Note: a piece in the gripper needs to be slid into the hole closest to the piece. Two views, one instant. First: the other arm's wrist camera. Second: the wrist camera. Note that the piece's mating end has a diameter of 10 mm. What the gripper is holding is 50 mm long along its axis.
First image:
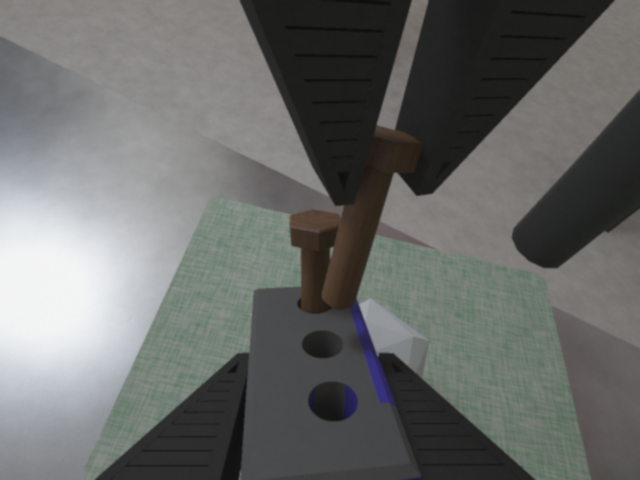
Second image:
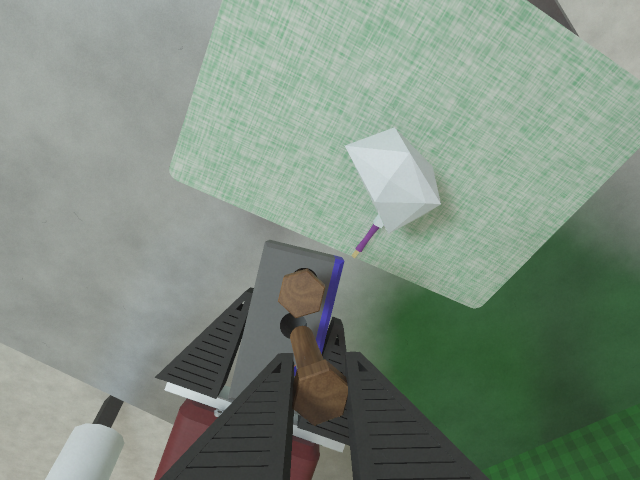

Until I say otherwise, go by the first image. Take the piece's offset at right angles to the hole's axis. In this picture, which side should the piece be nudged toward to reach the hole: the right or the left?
It should be nudged toward the left.

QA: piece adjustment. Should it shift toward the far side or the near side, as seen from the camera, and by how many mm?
Near side, 1.4 mm

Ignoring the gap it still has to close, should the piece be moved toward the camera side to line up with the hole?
Yes

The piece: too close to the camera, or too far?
Too far

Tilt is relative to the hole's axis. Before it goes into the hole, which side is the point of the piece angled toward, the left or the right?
It's angled toward the left.
